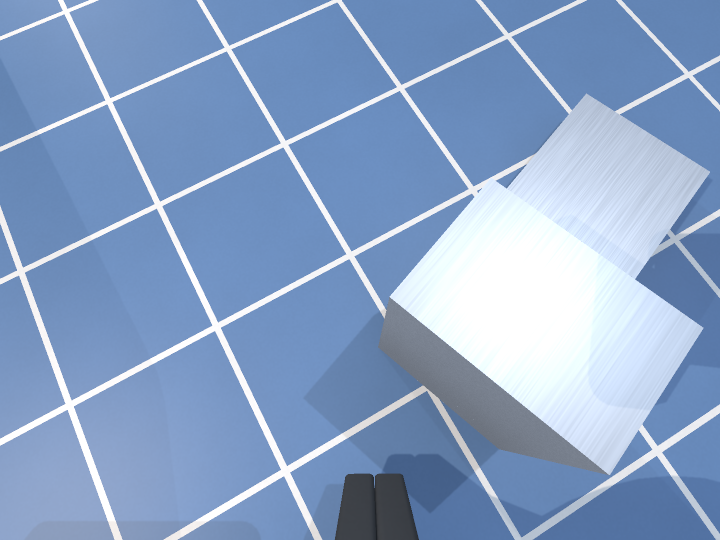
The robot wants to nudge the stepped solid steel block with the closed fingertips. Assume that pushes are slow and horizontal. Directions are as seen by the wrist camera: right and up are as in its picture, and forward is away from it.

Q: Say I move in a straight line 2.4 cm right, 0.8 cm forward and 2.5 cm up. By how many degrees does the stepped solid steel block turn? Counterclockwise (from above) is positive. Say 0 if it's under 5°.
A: 0

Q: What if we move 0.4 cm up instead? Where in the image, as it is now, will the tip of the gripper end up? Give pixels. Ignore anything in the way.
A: (374, 472)
